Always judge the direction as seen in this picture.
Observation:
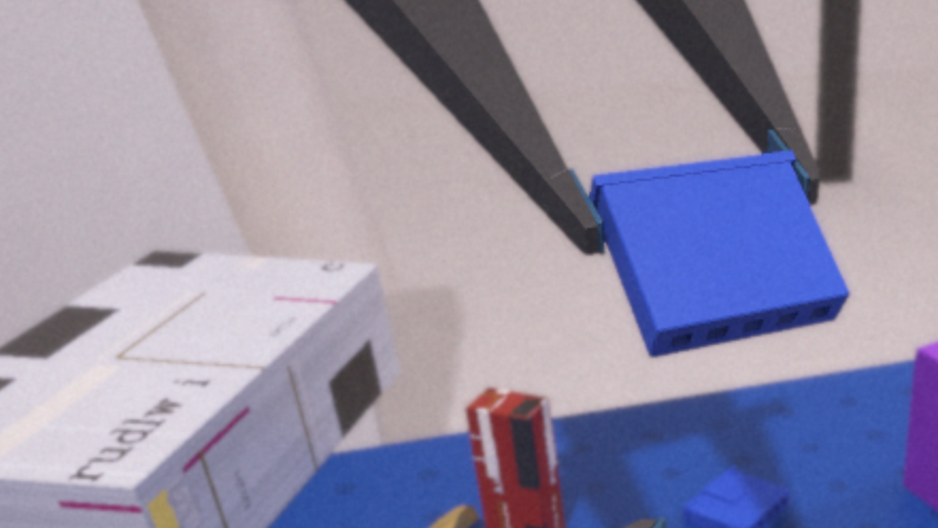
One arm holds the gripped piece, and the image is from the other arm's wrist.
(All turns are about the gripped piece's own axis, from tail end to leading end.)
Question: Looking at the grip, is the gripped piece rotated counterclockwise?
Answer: No
